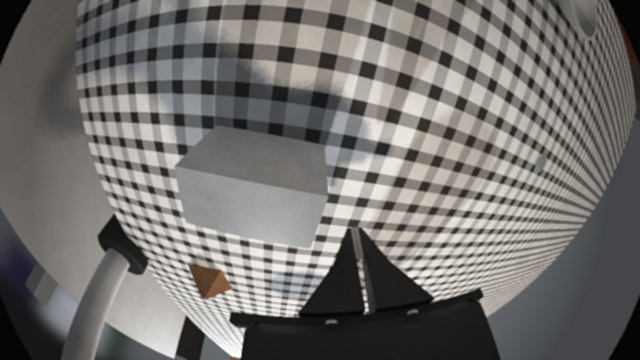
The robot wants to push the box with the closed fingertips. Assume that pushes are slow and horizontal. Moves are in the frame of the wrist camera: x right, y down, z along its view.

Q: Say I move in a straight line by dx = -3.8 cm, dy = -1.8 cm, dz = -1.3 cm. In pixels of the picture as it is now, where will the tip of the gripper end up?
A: (287, 202)

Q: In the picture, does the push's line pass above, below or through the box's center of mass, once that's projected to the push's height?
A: Through it

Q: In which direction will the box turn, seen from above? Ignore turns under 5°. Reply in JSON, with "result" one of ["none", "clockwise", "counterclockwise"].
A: {"result": "none"}

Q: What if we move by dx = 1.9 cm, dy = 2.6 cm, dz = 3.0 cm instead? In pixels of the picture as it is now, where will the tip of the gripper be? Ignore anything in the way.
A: (371, 251)

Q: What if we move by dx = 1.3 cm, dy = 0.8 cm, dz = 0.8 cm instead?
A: (371, 238)
